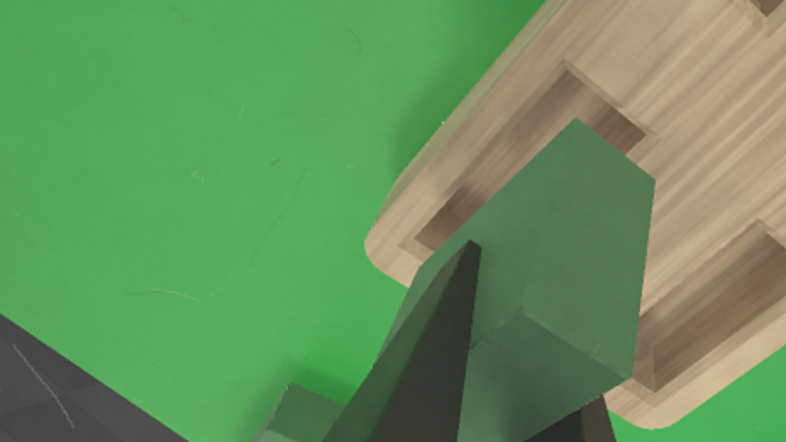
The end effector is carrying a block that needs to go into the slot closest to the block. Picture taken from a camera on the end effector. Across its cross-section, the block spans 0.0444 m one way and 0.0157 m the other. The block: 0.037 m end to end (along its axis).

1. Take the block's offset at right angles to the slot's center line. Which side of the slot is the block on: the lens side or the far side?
the lens side
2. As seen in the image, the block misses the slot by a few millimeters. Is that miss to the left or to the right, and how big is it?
To the right, 2.0 mm
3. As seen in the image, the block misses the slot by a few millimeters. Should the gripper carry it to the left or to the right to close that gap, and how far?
To the left, 2.0 mm
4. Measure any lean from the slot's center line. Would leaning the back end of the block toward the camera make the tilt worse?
No
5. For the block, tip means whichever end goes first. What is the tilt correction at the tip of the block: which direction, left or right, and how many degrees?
Left, 4°
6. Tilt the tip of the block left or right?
Left
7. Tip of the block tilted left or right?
Right
